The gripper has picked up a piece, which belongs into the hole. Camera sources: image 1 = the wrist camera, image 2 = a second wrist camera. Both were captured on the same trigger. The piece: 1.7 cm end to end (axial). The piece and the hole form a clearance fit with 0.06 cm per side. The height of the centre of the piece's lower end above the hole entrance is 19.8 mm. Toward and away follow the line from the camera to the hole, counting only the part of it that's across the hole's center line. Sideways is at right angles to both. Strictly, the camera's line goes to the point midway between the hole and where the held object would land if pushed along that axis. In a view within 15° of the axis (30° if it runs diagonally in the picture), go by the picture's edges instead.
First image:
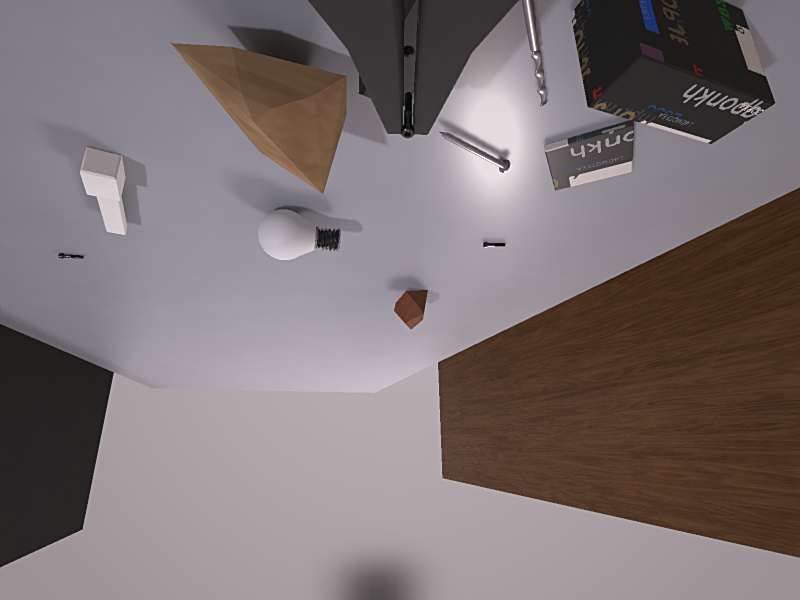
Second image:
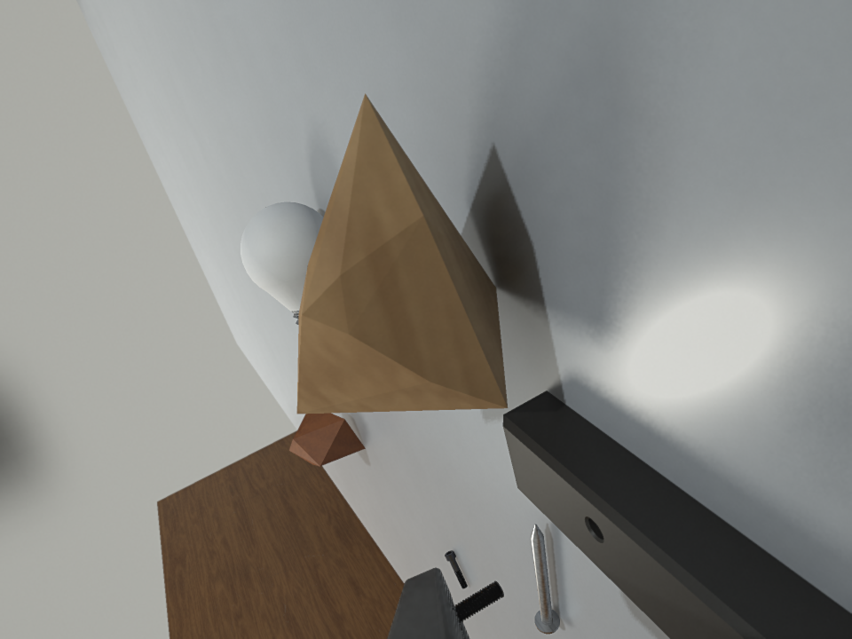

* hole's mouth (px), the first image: (407, 51)
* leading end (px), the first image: (408, 94)
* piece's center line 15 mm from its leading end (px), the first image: (407, 128)
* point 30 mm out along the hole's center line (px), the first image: (409, 116)
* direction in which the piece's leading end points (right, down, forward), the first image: [0.03, -0.95, 0.32]
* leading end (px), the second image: (499, 588)
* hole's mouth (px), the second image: (594, 529)
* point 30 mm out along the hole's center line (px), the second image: (449, 623)
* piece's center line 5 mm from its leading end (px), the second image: (474, 603)
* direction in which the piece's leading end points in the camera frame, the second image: [0.87, -0.38, 0.31]
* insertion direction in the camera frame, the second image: [0.86, -0.42, 0.30]
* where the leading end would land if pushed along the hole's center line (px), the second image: (592, 529)
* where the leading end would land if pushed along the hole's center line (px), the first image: (407, 53)

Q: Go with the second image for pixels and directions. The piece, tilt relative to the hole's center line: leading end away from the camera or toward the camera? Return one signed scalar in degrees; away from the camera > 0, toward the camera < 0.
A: 2

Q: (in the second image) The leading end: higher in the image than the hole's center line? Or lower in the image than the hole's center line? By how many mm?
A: higher, 0.3 mm

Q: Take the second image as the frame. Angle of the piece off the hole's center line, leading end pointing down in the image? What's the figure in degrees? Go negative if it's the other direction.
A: 2

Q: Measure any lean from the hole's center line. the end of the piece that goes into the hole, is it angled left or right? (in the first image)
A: right

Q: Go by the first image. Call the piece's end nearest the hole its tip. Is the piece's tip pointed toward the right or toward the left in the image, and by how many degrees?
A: Toward the right, 2°

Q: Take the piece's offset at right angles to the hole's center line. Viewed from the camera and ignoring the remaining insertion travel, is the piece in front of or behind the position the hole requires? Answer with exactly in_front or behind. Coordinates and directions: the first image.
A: behind
